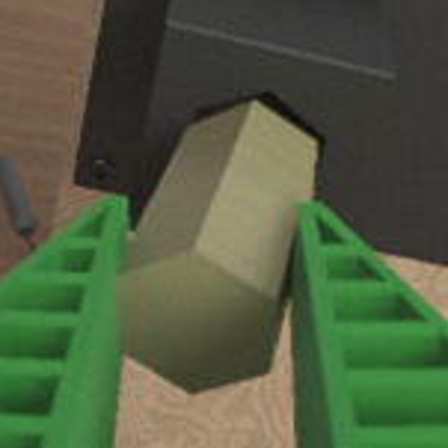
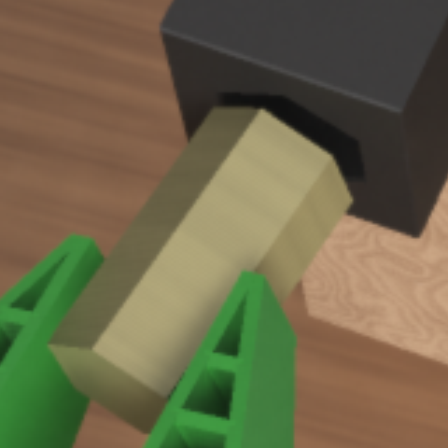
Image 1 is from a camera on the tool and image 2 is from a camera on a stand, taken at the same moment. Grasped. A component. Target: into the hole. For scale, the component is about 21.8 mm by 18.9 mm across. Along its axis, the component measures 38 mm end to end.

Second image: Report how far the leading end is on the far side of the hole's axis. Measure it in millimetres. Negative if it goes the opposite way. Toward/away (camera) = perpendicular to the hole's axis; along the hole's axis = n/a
0.0
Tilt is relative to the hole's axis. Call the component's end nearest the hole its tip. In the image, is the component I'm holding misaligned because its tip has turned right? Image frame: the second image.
Yes
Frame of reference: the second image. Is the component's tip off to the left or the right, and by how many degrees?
The right, 7.8°
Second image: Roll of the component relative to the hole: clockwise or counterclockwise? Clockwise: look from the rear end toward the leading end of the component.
Counterclockwise
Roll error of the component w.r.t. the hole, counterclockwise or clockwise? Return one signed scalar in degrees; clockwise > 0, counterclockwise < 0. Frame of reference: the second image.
-11.3
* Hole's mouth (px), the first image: (251, 157)
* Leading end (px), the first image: (250, 166)
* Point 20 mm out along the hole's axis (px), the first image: (245, 234)
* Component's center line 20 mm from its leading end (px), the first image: (223, 241)
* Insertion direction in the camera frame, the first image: [0.06, -0.50, 0.86]
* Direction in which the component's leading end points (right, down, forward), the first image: [0.20, -0.47, 0.86]
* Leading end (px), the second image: (283, 154)
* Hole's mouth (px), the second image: (291, 137)
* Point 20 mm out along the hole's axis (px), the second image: (226, 267)
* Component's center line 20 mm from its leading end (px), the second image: (198, 276)
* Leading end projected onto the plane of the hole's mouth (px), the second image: (291, 137)
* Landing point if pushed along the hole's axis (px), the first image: (251, 157)
